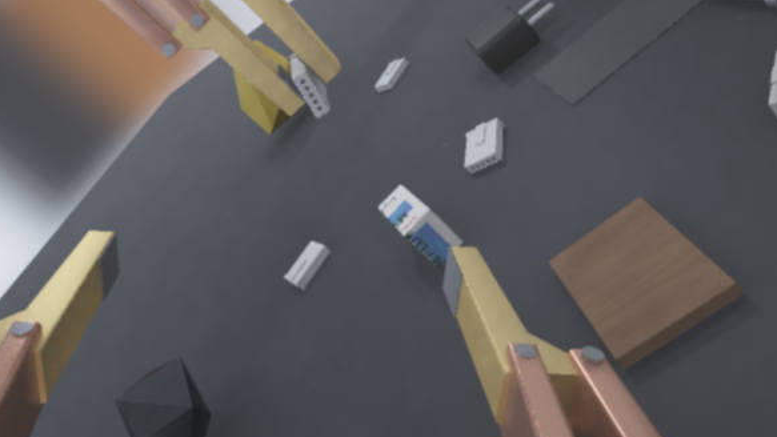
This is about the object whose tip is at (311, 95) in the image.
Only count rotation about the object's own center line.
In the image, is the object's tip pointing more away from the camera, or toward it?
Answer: toward
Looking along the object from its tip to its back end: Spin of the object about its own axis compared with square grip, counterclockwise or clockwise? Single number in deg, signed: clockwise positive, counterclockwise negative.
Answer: +13
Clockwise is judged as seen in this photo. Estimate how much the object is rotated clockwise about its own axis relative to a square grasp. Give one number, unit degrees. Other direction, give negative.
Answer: +13
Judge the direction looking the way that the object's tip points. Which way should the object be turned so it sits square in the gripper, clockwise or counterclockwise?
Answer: clockwise
